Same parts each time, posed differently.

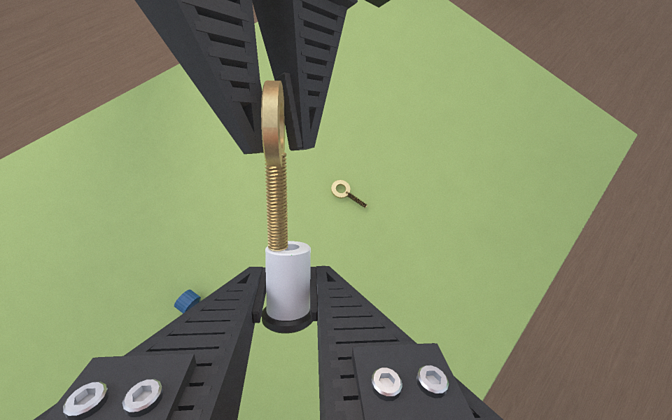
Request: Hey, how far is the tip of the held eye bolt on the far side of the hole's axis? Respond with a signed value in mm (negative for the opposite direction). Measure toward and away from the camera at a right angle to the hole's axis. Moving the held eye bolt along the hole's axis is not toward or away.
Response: -2
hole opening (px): x=288, y=247
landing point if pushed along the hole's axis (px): x=278, y=249
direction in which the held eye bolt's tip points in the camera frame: [-0.04, 0.95, 0.32]

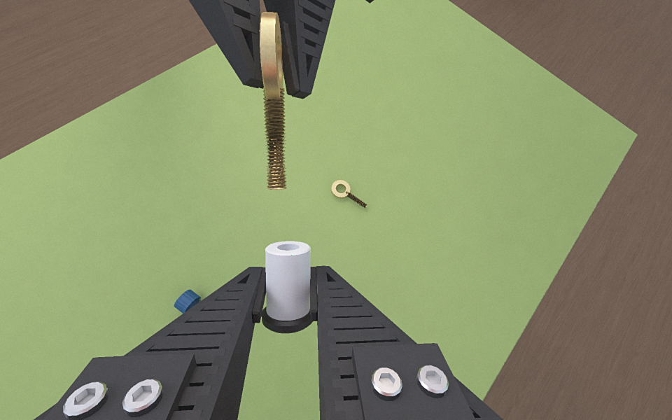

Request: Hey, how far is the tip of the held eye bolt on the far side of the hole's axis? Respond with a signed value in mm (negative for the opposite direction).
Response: 0
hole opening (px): x=288, y=247
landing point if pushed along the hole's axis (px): x=277, y=247
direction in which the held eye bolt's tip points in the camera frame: [-0.01, 0.98, 0.19]

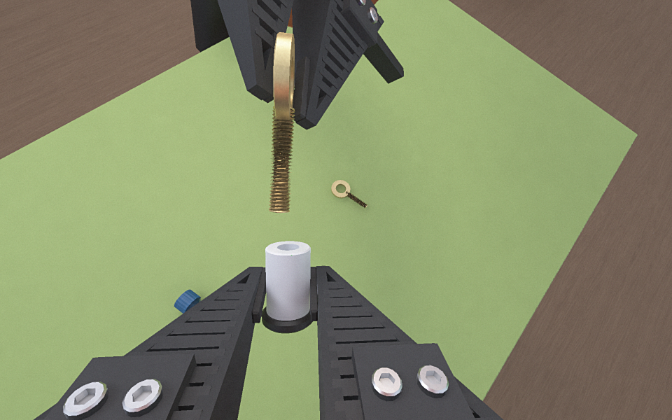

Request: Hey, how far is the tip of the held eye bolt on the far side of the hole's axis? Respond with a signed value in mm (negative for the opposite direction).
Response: -6
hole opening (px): x=288, y=247
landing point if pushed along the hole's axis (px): x=279, y=253
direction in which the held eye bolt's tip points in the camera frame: [-0.07, 0.99, 0.13]
